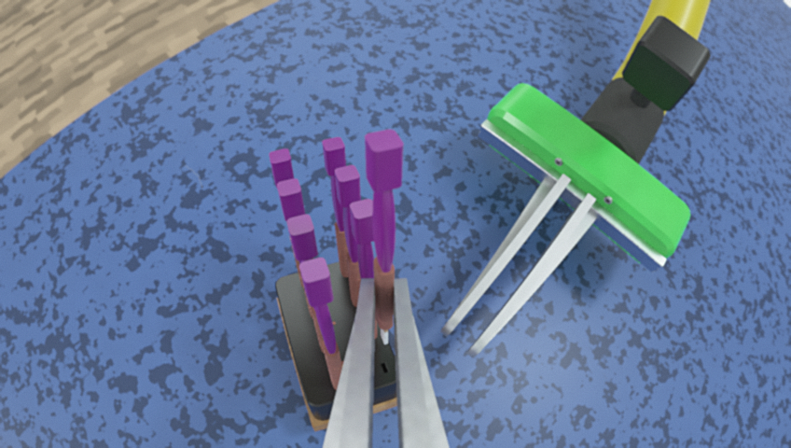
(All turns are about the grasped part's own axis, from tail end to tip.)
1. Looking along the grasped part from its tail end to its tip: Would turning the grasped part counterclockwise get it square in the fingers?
No

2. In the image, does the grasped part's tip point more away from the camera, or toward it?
Away
